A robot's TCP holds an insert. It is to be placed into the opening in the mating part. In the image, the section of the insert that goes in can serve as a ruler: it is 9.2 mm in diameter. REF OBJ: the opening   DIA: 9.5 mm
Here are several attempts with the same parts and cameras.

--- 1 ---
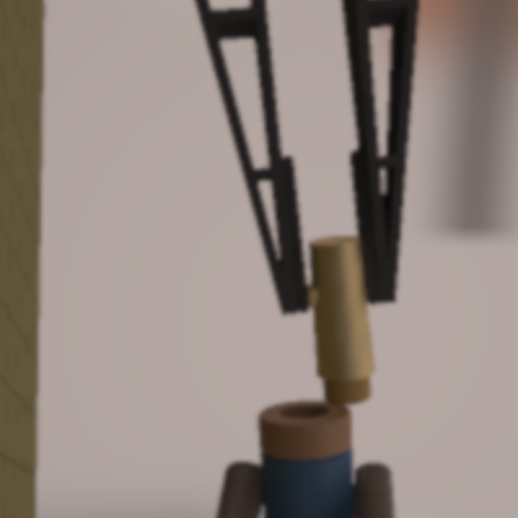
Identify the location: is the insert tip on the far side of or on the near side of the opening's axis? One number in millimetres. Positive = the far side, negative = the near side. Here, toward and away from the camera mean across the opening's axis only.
5
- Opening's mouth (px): (304, 411)
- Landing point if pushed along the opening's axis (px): (348, 402)
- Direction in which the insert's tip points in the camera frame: [0.09, 0.96, 0.26]

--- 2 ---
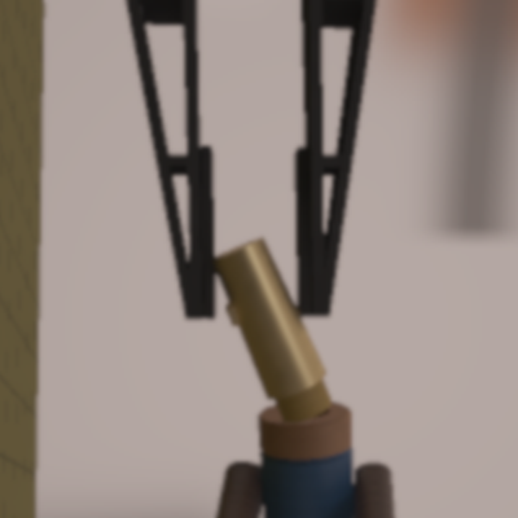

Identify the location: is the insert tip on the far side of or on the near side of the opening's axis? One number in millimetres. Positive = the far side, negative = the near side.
-11
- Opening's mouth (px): (304, 411)
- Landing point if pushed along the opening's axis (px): (309, 428)
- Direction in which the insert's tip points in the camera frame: [0.38, 0.91, 0.19]

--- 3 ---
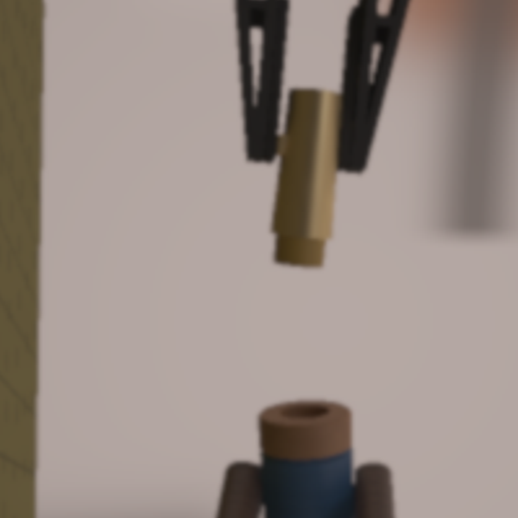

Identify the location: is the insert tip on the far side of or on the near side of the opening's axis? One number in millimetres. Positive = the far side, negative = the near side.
0
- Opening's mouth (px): (304, 411)
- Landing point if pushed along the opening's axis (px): (304, 411)
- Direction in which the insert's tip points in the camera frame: [-0.11, 0.98, 0.14]

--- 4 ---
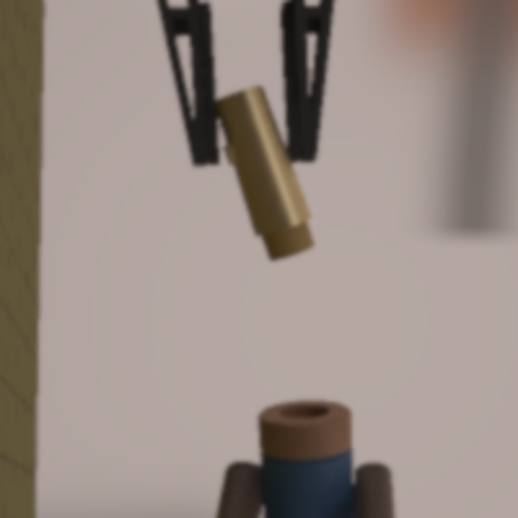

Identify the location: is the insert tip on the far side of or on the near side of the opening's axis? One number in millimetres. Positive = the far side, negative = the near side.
7
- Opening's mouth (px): (304, 411)
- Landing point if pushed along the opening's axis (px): (299, 402)
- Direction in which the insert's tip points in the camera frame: [0.31, 0.93, 0.20]

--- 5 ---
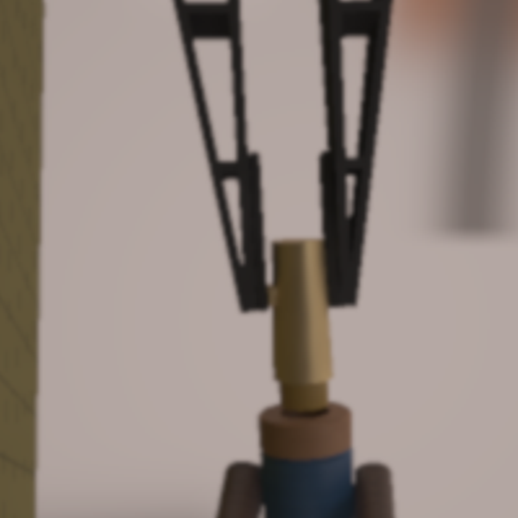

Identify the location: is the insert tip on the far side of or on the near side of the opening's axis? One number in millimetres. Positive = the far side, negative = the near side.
0
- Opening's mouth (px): (304, 411)
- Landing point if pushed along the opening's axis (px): (304, 411)
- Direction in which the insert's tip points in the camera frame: [0.04, 0.99, 0.17]

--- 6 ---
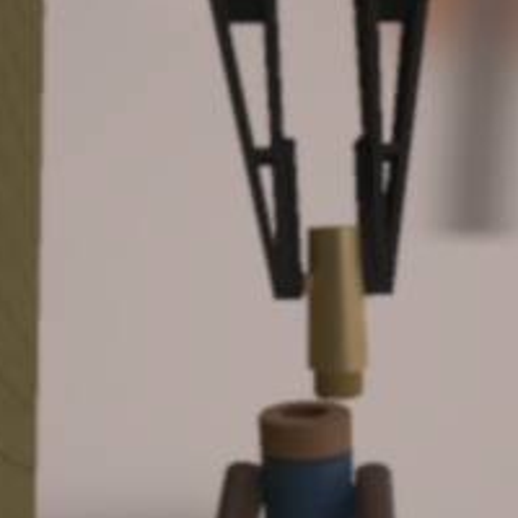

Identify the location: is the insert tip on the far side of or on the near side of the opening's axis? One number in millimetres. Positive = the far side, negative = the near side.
-2
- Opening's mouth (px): (304, 411)
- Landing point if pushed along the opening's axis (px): (339, 413)
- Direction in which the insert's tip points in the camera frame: [0.04, 0.99, 0.17]
